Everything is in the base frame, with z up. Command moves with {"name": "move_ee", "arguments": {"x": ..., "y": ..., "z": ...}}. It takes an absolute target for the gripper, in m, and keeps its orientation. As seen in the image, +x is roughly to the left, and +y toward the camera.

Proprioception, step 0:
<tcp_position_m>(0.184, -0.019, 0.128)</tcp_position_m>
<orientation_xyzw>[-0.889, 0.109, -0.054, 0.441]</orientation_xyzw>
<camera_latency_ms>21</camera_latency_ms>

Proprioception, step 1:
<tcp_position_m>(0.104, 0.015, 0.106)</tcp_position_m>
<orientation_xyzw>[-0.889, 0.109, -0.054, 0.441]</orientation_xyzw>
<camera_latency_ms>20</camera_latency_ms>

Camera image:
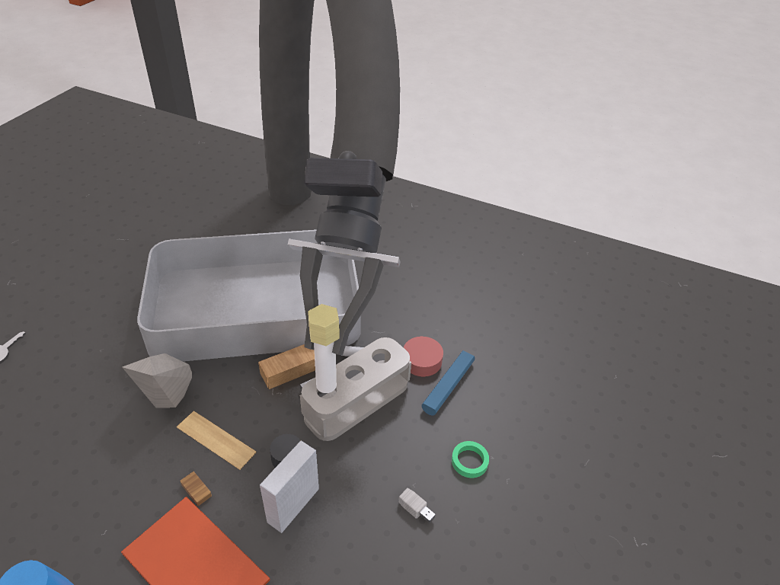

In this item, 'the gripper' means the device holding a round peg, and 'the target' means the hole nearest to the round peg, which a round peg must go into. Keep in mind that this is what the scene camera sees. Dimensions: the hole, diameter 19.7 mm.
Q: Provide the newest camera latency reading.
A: 20 ms

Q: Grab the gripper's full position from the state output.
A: (0.104, 0.015, 0.106)

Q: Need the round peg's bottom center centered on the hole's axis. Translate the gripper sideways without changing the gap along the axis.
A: {"name": "move_ee", "arguments": {"x": 0.104, "y": 0.015, "z": 0.106}}
